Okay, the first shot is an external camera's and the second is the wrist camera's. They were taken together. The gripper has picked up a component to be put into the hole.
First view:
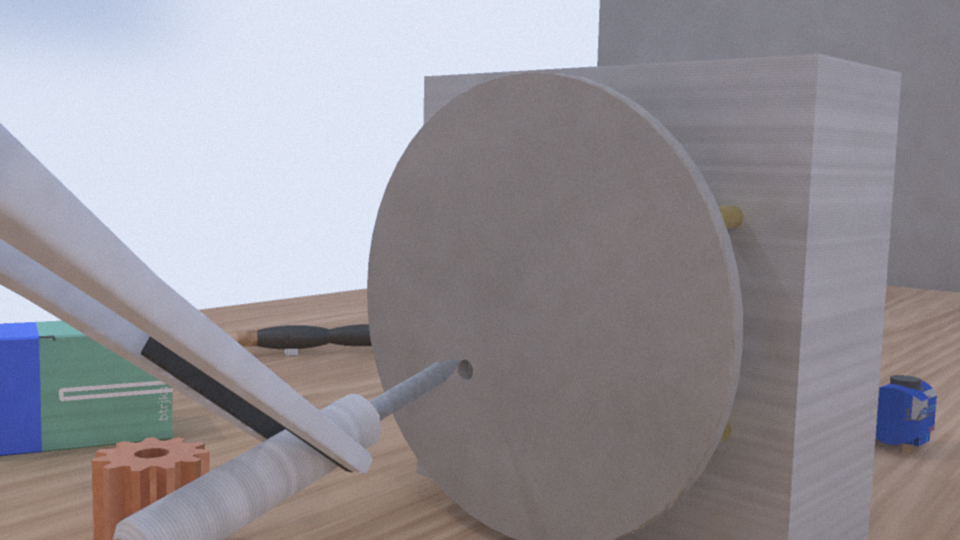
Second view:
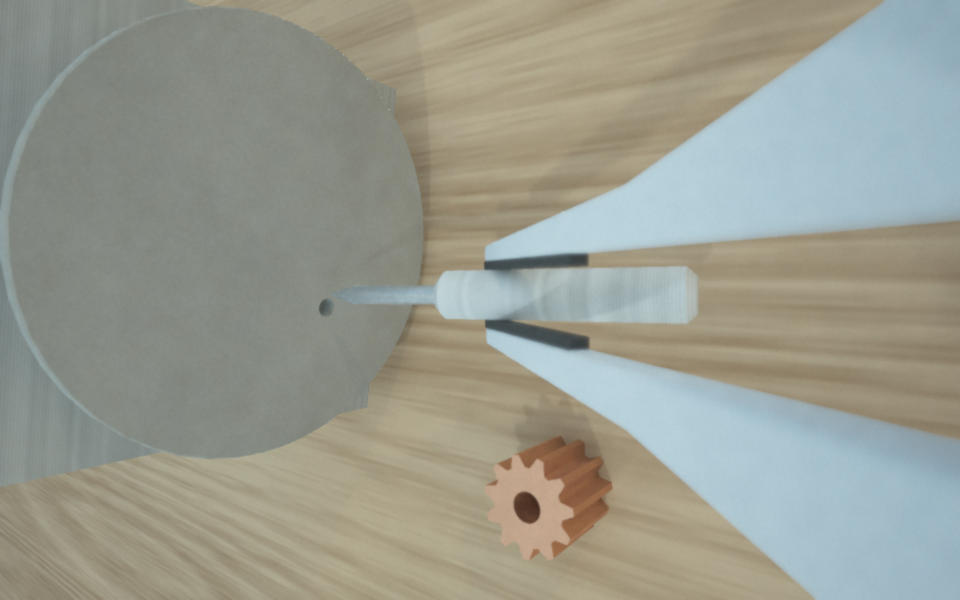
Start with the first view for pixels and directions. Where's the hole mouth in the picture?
(465, 370)
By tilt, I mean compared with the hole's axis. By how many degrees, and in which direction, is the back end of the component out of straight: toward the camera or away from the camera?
3°, toward the camera
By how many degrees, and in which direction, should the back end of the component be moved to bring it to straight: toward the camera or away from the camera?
3°, away from the camera
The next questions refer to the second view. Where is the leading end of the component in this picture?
(332, 294)
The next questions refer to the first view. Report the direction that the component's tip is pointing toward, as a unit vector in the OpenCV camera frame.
[0.58, -0.28, 0.77]
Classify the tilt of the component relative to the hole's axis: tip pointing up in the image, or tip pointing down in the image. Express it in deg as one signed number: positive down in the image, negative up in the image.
-14
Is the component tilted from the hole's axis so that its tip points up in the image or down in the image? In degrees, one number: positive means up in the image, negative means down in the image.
14
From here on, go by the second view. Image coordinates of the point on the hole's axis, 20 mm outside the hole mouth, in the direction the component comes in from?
(378, 318)
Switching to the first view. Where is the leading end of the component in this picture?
(459, 360)
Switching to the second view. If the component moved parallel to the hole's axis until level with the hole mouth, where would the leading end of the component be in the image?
(316, 291)
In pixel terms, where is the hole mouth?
(326, 307)
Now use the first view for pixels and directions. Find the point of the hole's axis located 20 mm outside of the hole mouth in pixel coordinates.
(402, 382)
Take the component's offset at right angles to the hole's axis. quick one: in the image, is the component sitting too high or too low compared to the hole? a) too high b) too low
a
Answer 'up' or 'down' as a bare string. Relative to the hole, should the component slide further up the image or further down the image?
down
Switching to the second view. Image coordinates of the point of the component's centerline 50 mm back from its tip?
(514, 294)
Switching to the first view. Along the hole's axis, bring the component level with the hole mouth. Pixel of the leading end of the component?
(479, 356)
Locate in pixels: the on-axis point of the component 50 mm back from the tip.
(300, 455)
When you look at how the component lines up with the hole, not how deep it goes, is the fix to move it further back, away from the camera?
Yes
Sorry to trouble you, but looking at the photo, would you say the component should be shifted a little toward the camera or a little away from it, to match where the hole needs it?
away
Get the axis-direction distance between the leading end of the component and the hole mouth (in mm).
6.5 mm
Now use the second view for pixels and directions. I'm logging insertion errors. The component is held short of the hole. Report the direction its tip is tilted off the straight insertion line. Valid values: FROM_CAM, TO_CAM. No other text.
TO_CAM
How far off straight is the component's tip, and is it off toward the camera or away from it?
11°, toward the camera
